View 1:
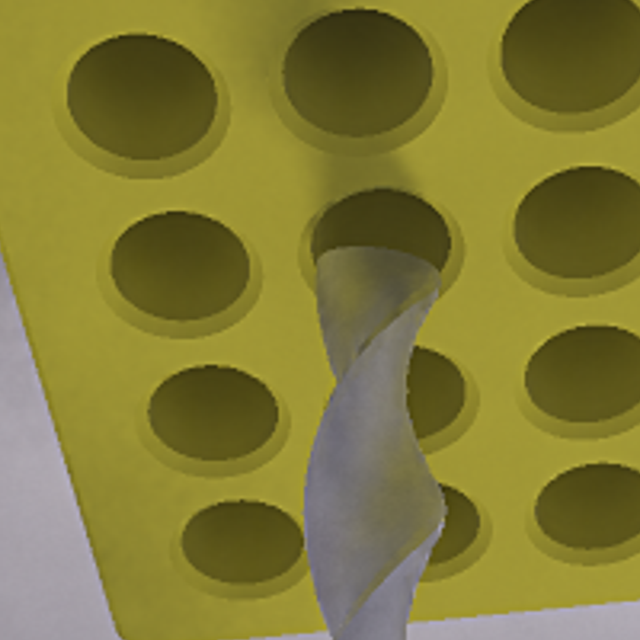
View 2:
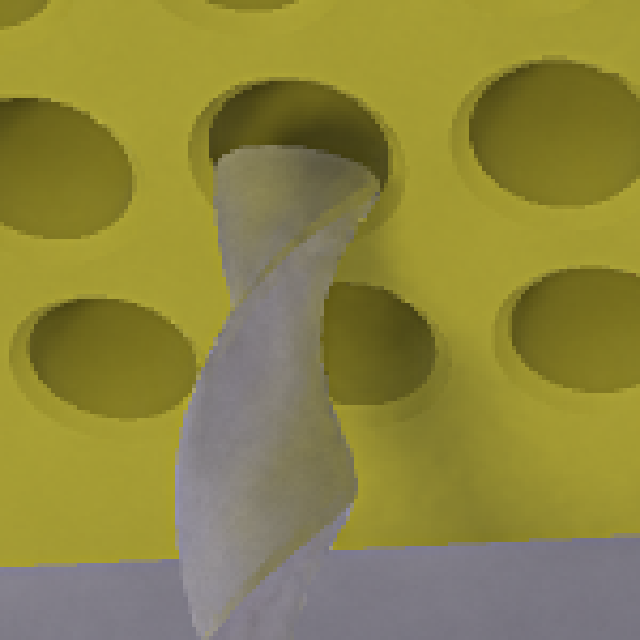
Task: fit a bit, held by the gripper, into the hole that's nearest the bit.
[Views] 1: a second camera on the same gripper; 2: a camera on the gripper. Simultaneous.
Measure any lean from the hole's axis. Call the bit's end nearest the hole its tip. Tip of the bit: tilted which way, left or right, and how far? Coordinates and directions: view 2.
3° to the left
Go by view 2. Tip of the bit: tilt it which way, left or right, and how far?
3° to the right
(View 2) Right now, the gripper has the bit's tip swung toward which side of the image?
Left
